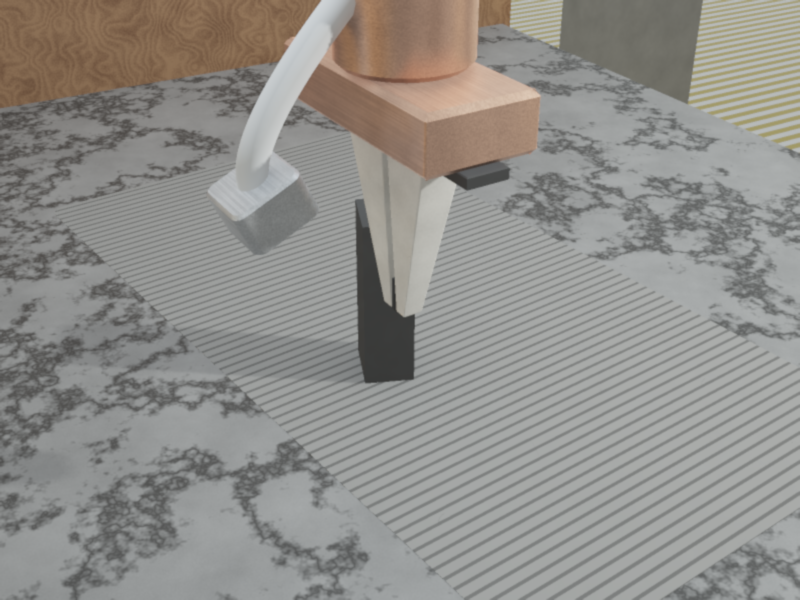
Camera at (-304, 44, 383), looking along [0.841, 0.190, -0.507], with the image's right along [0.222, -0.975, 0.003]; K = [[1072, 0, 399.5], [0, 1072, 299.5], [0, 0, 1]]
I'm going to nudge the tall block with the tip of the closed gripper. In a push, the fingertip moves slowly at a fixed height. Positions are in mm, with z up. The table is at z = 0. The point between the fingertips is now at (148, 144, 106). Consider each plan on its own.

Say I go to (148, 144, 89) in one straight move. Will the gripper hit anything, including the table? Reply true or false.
false

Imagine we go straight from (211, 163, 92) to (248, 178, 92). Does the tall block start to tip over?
Yes.

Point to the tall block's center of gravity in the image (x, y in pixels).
(385, 291)

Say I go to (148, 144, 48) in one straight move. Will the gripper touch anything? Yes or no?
No

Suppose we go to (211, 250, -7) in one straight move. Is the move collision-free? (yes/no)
no
